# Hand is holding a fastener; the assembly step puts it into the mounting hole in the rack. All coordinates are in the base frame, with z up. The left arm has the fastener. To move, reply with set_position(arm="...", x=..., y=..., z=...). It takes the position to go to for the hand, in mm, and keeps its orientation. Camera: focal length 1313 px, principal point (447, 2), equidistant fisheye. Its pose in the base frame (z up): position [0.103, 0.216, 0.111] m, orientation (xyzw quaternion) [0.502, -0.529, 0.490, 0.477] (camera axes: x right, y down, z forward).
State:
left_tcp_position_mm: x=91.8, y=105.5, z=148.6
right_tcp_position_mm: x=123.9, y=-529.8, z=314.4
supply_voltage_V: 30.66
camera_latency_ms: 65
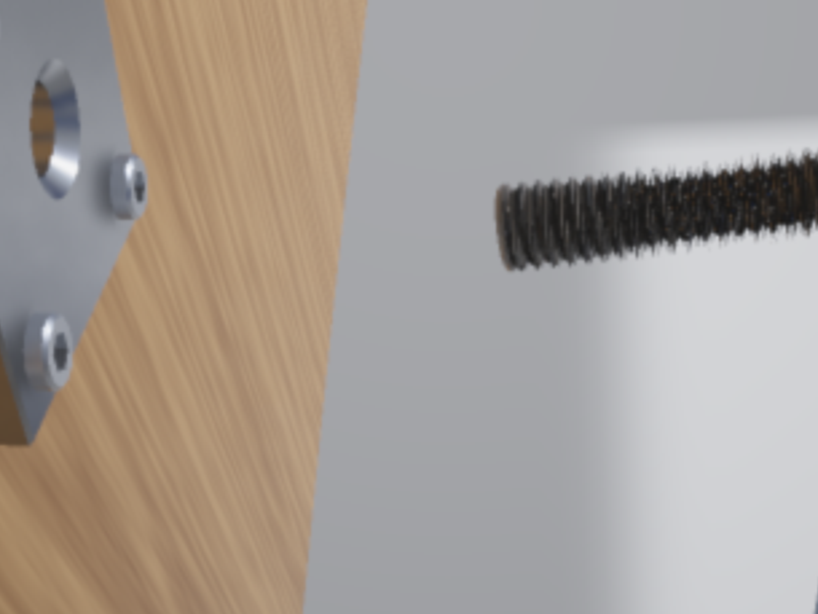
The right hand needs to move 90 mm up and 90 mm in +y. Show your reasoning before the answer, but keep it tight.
Now at x=123.9, y=-529.8, z=314.4
Move by x=0.0, y=90.0, z=90.0
x: 123.9 + 0.0 = 123.9
y: -529.8 + 90.0 = -439.8
z: 314.4 + 90.0 = 404.4
Final answer: set_position(arm="right", x=123.9, y=-439.8, z=404.4)
